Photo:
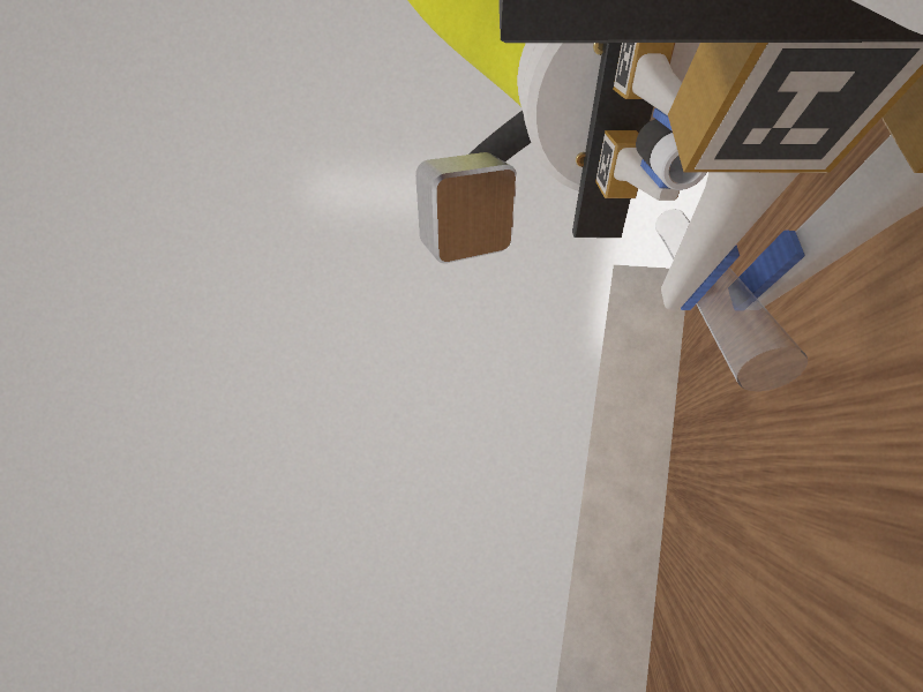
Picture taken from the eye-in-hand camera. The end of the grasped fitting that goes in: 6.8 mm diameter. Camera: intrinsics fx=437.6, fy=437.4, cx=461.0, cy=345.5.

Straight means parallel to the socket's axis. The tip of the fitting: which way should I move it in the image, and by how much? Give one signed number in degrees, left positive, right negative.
-2°

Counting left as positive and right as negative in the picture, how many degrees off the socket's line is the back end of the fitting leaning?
-2°

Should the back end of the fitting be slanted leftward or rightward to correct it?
It should be slanted leftward.

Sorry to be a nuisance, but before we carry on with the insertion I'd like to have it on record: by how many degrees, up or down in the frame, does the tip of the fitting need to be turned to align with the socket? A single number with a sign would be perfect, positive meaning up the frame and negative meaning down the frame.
-4°

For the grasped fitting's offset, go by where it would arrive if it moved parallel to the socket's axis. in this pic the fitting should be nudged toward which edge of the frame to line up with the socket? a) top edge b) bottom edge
a

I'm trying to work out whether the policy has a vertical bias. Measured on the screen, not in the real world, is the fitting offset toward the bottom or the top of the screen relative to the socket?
Bottom

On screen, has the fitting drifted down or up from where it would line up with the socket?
Down
